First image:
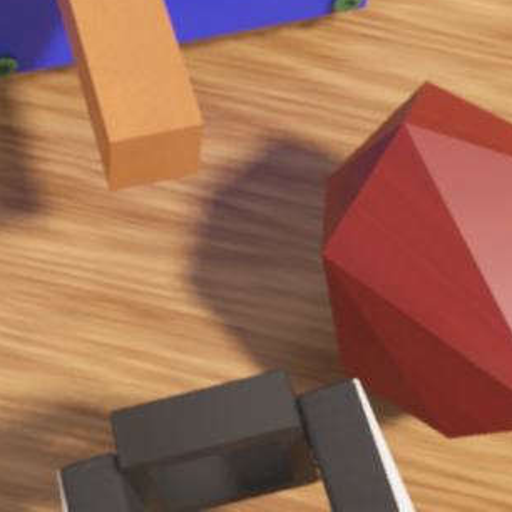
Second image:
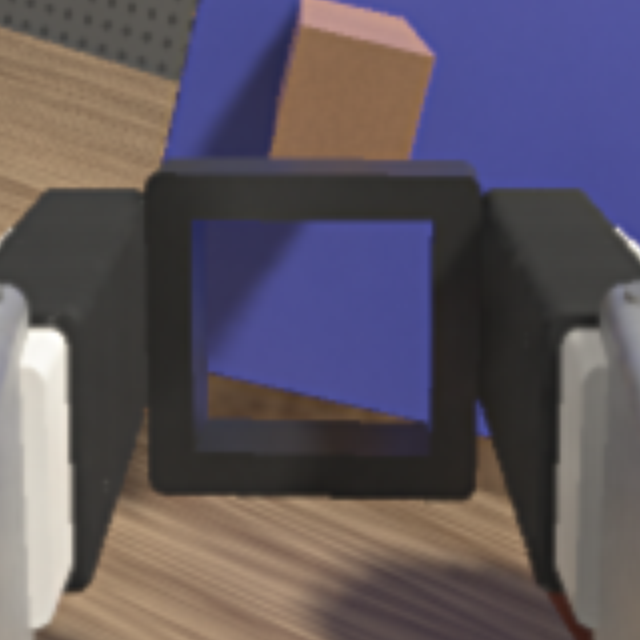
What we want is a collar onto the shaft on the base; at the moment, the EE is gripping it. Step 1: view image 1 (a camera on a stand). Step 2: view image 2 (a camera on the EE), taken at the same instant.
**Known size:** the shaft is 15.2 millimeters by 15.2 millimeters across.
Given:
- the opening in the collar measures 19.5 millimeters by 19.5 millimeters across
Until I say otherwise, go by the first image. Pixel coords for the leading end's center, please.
(211, 420)
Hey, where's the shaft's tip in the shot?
(155, 158)
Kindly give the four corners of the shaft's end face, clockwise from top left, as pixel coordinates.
(110, 142), (203, 123), (198, 173), (109, 191)
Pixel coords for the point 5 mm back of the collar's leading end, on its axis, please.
(218, 450)
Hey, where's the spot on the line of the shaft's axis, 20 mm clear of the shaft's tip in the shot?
(187, 265)
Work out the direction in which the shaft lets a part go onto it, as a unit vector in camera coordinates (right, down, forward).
[-0.22, -0.81, 0.55]
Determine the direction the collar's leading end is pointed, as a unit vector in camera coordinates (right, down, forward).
[-0.16, -0.82, 0.56]
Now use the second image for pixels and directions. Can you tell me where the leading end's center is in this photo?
(317, 312)
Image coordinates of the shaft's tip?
(352, 107)
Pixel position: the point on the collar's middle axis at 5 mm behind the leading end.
(314, 326)
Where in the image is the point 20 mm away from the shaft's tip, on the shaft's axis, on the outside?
(357, 133)
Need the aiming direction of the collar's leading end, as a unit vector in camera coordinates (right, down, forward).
[0.06, -0.17, 0.98]
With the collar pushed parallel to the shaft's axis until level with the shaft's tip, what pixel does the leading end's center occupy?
(315, 220)
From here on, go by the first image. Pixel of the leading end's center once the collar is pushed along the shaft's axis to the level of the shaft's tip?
(147, 201)
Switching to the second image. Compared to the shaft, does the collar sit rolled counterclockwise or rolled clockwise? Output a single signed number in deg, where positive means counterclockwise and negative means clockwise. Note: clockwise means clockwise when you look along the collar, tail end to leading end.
14
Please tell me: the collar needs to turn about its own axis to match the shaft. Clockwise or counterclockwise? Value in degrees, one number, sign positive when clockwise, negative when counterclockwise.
14
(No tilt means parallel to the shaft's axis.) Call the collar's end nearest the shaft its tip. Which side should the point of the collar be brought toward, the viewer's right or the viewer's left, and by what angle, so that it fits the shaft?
The viewer's left, 4°
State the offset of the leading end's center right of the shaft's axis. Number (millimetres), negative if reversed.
-4.1
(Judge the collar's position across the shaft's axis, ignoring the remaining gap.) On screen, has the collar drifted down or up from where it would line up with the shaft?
Down
